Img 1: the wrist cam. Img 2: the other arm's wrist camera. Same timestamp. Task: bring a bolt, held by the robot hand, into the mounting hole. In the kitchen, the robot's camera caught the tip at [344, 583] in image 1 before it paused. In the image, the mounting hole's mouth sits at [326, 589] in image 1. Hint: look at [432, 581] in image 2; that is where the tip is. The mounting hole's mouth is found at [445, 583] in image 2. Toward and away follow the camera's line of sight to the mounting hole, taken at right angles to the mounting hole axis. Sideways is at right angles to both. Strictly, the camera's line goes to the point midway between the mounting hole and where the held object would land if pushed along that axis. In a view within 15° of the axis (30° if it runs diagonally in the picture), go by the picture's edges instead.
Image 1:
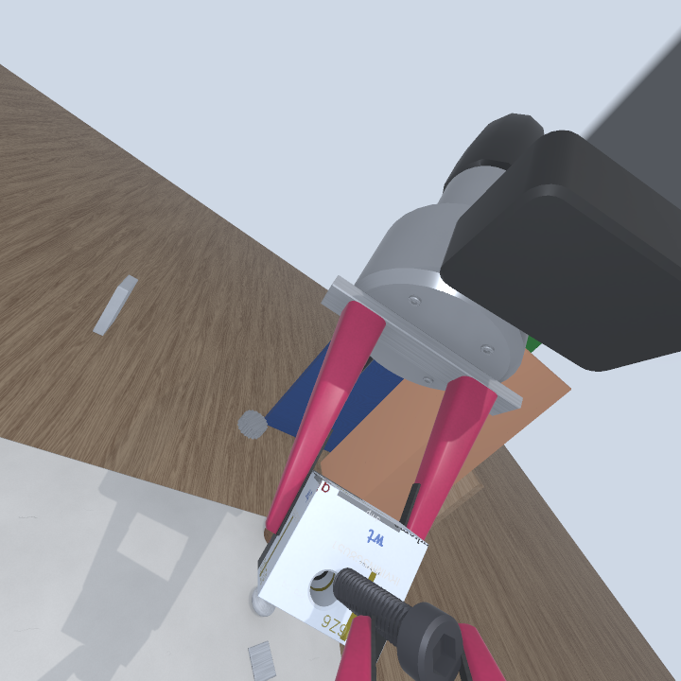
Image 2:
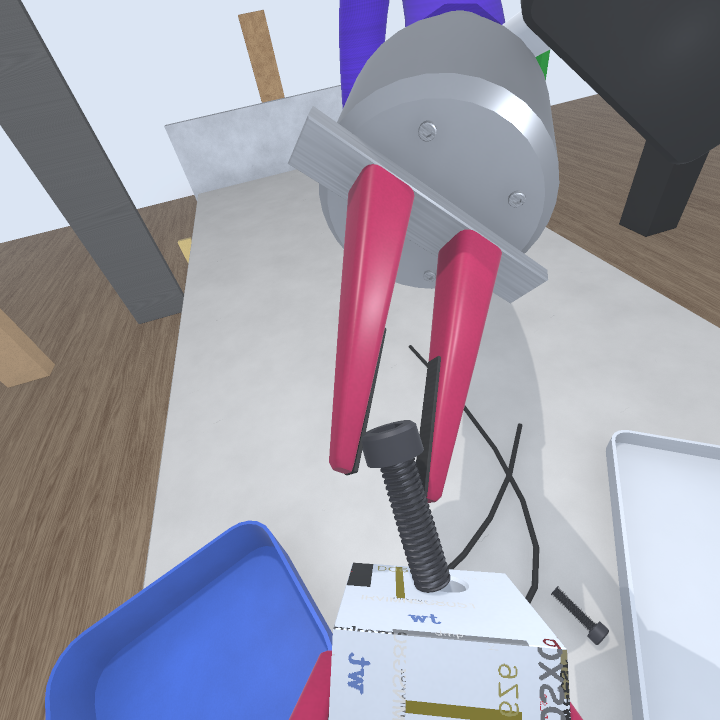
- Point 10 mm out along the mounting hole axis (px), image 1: [333, 609]
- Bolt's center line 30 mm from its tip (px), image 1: [431, 646]
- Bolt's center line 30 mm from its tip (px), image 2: [390, 442]
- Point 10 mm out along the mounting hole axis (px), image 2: [445, 533]
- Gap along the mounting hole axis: 1.4 mm
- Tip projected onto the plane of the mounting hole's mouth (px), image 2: [432, 589]
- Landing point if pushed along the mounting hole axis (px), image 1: [343, 581]
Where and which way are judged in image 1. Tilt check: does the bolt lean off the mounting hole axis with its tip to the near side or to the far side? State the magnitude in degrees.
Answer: Near side, 10°
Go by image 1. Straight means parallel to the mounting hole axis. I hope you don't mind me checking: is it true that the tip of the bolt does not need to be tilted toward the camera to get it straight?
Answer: Yes
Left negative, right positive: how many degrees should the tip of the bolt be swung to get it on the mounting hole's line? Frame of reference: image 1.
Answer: 18°
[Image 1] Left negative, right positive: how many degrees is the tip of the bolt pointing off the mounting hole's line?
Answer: -18°
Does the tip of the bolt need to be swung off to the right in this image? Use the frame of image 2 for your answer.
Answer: No.
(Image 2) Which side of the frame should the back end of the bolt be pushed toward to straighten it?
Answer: Right
